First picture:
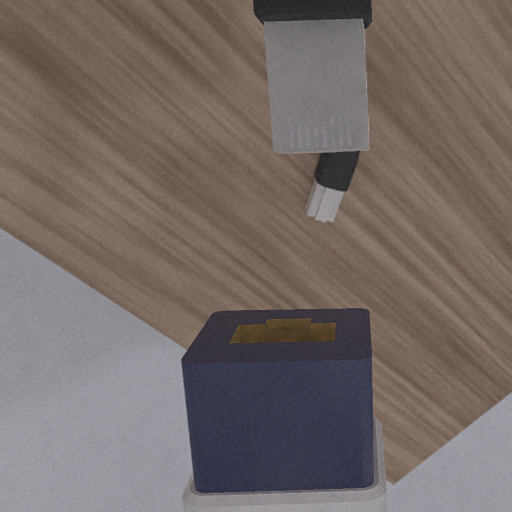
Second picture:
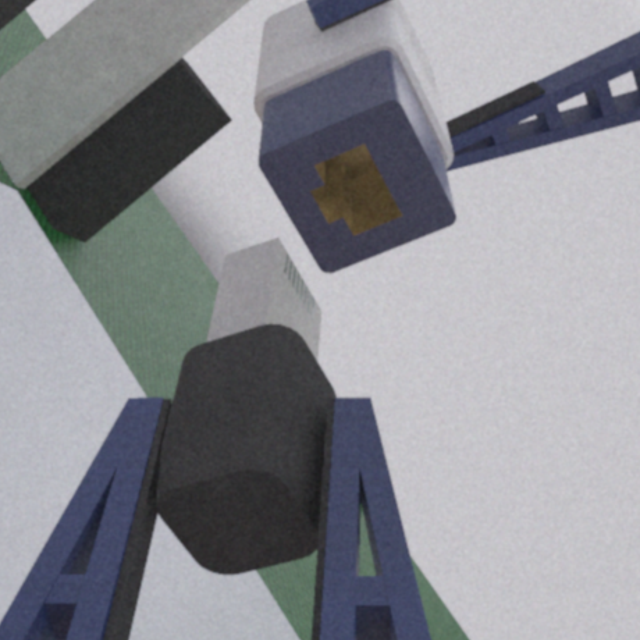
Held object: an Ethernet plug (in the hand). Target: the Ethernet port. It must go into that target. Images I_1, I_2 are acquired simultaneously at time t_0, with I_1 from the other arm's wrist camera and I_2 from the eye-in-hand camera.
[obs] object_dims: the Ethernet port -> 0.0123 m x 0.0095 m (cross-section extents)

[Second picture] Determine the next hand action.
Tilt the Ethernet plug's tail end 3 degrees right and 3 degrees toward the camera, pivoting on its tip. Shift the Ethernet plug 10 mm right and 1 mm away from the camera. Then guide it straight in.
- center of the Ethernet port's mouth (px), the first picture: [284, 332]
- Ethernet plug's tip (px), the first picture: [323, 151]
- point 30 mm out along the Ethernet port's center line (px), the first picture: [270, 71]
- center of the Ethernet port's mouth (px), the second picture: [359, 191]
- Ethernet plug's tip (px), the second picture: [274, 282]
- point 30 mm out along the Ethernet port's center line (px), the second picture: [368, 337]
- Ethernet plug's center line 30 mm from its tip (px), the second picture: [242, 499]
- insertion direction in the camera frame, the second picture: [-0.03, -0.49, 0.87]
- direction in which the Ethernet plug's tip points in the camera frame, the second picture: [0.03, -0.54, 0.84]
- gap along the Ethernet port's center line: 21 mm
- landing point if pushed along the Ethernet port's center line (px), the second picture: [280, 187]
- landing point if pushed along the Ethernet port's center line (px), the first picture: [329, 311]

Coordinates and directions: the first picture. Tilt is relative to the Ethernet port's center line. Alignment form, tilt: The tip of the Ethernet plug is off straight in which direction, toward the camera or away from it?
The tip is off straight by 5° toward the camera.

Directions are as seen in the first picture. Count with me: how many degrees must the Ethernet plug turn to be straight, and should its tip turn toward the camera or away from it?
5 degrees, away from the camera.
